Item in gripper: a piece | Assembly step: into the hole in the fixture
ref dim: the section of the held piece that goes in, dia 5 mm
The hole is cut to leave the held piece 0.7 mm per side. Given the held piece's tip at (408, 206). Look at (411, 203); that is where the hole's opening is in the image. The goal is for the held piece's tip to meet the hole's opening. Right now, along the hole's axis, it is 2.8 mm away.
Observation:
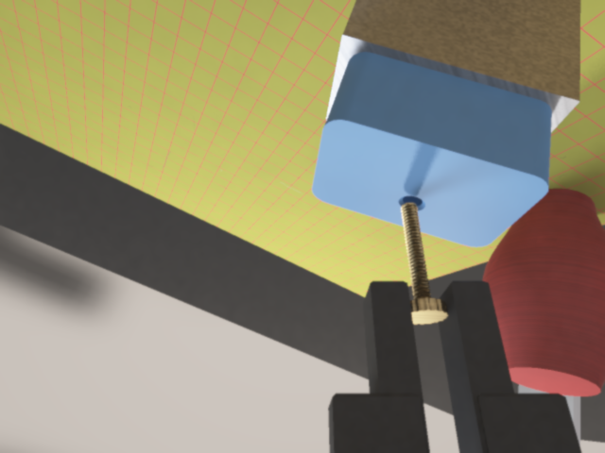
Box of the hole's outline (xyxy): [402, 197, 421, 209]
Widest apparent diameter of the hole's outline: 20 px
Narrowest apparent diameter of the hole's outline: 11 px
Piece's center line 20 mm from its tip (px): (417, 263)
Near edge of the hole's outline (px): (413, 198)
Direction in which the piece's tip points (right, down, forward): [0.00, -0.86, 0.50]
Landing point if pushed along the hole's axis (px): (410, 198)

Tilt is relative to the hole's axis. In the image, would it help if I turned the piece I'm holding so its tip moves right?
Yes

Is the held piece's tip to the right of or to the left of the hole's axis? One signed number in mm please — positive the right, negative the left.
-0.8

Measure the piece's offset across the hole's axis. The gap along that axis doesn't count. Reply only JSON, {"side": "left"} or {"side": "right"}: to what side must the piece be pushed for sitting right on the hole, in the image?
{"side": "right"}

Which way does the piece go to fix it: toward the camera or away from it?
Away from the camera, 2.5 mm.

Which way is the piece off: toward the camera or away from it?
Toward the camera, 2.5 mm.
